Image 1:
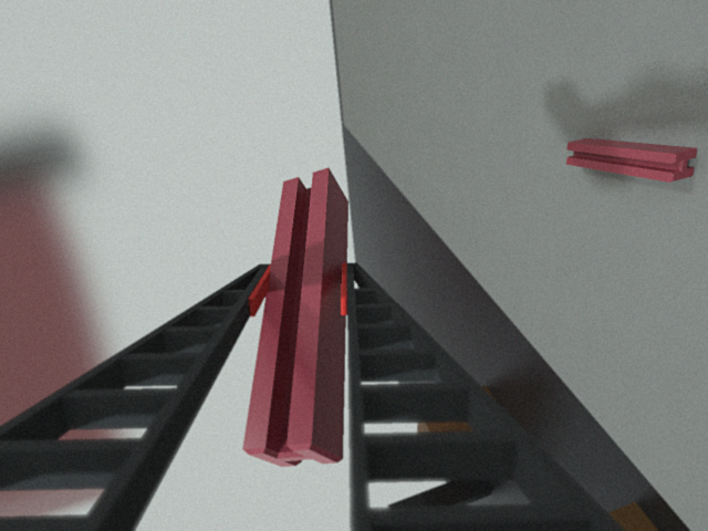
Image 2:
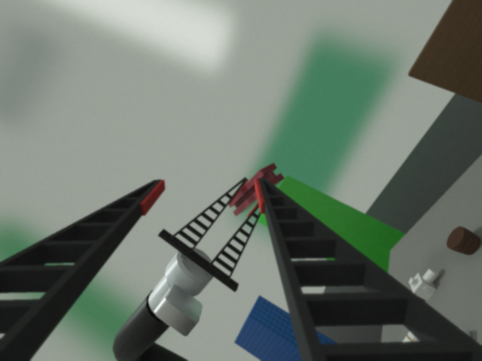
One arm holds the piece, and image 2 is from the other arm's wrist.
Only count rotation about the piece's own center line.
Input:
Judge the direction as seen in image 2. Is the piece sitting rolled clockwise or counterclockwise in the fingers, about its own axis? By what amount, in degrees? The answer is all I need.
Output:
clockwise, 22.1°

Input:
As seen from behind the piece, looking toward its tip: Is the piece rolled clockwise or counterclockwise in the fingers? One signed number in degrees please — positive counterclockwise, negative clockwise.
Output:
22.1

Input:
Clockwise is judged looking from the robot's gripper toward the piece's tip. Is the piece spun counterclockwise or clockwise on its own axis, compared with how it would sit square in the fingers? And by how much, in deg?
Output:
counterclockwise, 22.1°
